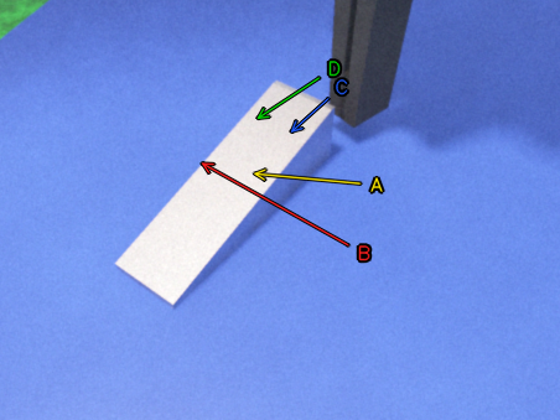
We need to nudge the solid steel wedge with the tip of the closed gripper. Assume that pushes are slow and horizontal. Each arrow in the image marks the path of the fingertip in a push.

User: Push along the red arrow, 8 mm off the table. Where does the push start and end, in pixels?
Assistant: From (348, 245) to (202, 163)

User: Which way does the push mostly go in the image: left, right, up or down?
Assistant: left

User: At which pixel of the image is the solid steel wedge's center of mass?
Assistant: (250, 174)

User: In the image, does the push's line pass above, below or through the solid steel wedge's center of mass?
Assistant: Below it

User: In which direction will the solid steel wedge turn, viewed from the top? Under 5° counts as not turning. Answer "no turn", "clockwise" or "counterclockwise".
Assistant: clockwise
